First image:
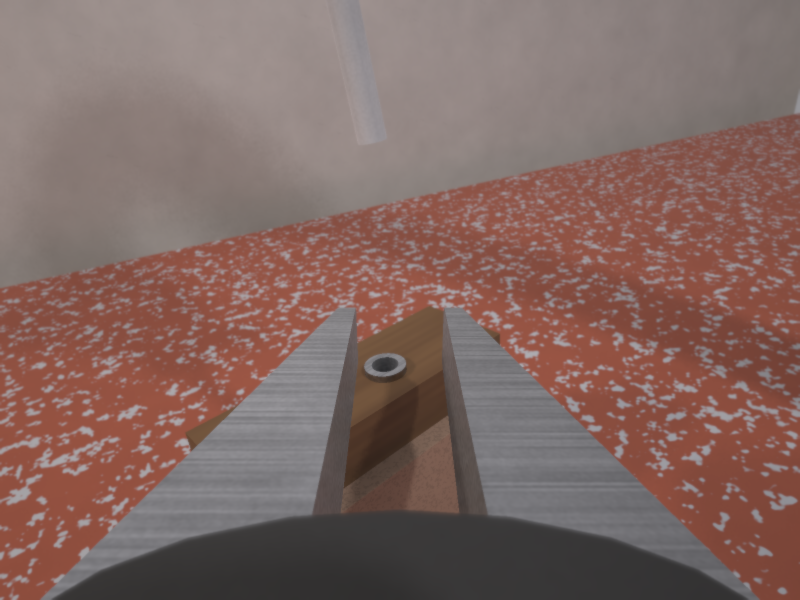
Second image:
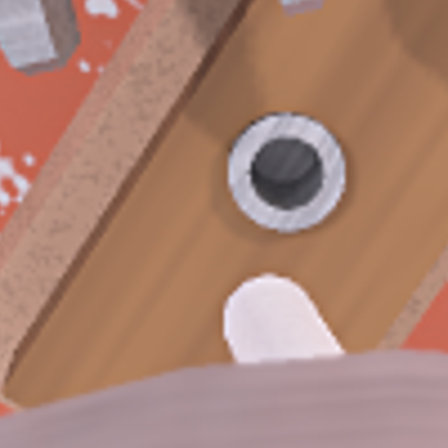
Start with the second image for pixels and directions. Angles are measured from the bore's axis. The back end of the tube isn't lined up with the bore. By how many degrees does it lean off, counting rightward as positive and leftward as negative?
+7°
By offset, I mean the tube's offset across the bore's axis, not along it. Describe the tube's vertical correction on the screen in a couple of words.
Move it down
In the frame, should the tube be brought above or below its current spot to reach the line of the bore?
Below
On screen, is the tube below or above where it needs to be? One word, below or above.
above
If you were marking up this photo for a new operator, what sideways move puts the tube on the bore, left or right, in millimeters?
Right, 3.7 mm
